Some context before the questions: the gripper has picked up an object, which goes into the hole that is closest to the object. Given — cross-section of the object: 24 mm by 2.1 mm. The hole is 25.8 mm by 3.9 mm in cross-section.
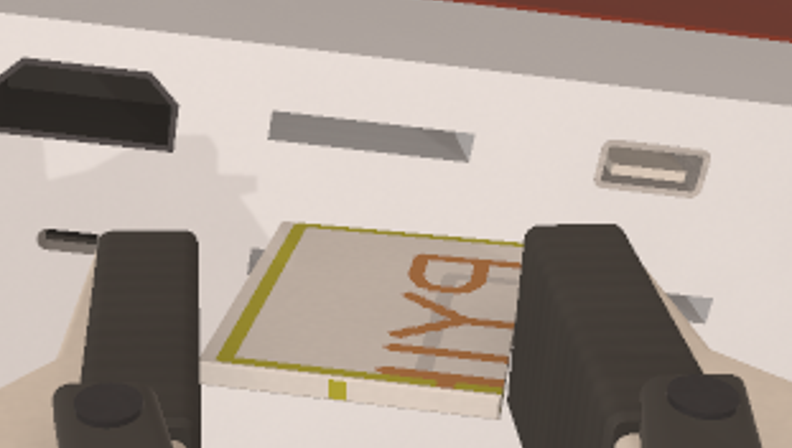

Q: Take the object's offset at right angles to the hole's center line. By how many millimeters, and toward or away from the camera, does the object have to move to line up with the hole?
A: 5.2 mm away from the camera.
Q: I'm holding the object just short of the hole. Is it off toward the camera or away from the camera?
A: It's off toward the camera.
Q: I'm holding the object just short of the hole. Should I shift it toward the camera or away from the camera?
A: I should shift it away from the camera.
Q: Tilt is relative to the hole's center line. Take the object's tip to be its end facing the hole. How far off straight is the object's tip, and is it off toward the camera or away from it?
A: 8°, away from the camera
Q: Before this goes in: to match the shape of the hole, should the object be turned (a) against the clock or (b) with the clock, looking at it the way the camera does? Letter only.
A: b
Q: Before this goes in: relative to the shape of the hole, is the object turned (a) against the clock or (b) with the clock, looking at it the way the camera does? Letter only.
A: a
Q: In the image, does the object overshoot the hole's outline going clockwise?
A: No.
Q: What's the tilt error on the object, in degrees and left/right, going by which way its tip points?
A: 14° right
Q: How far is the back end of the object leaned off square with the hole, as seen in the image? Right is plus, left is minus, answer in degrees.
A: -14°
